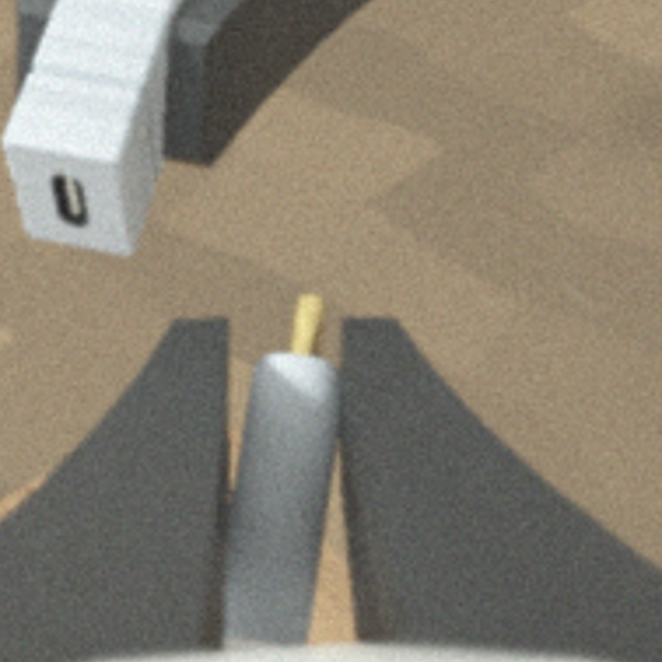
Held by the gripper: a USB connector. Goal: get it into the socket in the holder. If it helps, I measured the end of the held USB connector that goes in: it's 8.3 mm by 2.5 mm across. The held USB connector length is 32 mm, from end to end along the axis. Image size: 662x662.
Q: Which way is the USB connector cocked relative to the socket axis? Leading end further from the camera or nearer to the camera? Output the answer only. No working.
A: nearer
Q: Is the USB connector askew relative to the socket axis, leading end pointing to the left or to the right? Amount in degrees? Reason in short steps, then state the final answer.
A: Leading end at (311, 312)
30 mm back along its center line: (259, 637)
If it were straight, that would be at (232, 623)
The difference has a component of 31.8 px to the right
At about 12.05 px/mm, that's 31.8 / 12.05 = 2.6 mm
Its tail end leans asin(2.6 / 30) = 5° that way, so its leading end points to the left
Final answer: left, 5°
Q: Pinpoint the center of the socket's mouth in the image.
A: (70, 201)
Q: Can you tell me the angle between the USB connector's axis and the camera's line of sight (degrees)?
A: 66°
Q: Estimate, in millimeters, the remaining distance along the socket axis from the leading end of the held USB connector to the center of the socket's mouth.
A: 6.4 mm
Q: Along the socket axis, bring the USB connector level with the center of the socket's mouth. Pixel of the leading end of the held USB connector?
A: (326, 254)
